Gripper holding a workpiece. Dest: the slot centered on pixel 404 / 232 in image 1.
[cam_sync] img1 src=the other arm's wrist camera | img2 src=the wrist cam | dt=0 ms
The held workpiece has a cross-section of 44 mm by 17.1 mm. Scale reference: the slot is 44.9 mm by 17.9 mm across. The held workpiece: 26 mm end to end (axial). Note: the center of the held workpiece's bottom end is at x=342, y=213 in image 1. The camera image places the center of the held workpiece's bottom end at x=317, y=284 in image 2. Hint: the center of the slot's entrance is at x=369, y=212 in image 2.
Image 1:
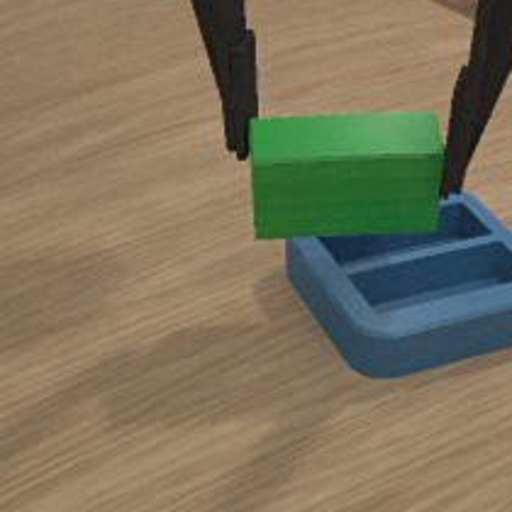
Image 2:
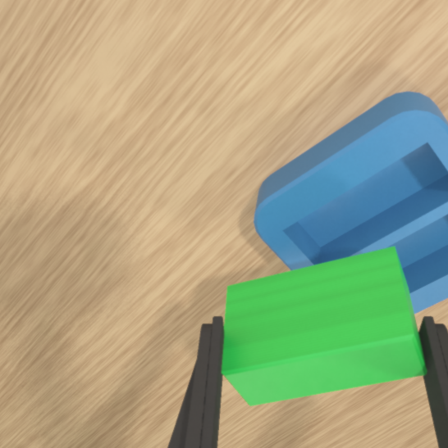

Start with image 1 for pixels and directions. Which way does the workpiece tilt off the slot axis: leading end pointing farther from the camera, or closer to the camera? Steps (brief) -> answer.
If it were straight, the workpiece would be seen about 58° from end-on
It's seen about 46° from end-on
Its rear end leans 58 - 46 = 12° closer to the camera, so its leading end points farther from the camera
So: farther

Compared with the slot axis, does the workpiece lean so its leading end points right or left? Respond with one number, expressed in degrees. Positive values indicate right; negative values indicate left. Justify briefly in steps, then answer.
Leading end at x=342, y=213
20 mm back along its center line: x=345, y=153
If it were straight, that would be at x=343, y=144
The difference has a component of 2.0 px right
At about 4.28 px/mm, that's 2.0 / 4.28 = 0.5 mm
Its rear end leans asin(0.5 / 20) = 1° that way, so its leading end points left
So: -1

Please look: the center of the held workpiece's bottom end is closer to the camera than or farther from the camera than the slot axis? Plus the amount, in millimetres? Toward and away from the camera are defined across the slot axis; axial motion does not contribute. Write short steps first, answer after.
Image 1: leading end at x=342, y=213, slot at x=404, y=232
Image 2: leading end at x=317, y=284, slot at x=369, y=212
Let g be the gap along the axis, d the offset away from image 1's camera, and s the offset to the right in image 1
s ≈ -16.0 mm
In image 1 it looks 3.9 mm out along the axis: 0.84 g + 0.54 d + 0.02 s = 3.9
In image 2 it looks 16.6 mm out along the axis: 0.54 g - 0.84 d + 0.01 s = 16.6
Solving: g = 12.6 mm, d = -11.8 mm
So: closer, 11.8 mm

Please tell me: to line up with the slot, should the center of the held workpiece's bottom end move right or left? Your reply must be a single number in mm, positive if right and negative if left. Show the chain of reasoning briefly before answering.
Leading end at x=342, y=213, slot at x=404, y=232
Gap along the axis ≈ 12.6 mm
Pushed straight in, it lands at x=342, y=254
Its miss has a component of 61.4 px left
Scale that way ≈ 3.85 px/mm
Offset = 61.4 / 3.85 = 15.9 mm
So: 15.9

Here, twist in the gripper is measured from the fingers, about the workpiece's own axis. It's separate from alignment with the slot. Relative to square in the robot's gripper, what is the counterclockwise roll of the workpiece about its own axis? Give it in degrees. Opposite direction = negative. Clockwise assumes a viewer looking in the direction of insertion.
20

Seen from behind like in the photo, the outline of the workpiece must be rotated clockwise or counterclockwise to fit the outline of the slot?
counterclockwise

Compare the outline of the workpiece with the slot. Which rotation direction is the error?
Clockwise
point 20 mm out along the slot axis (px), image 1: x=408, y=168
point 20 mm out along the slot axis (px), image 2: x=377, y=258
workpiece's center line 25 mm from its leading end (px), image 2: x=324, y=371
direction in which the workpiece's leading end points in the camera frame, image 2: [0.00, -0.68, 0.73]
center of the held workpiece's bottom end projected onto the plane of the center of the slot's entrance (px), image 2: x=317, y=255
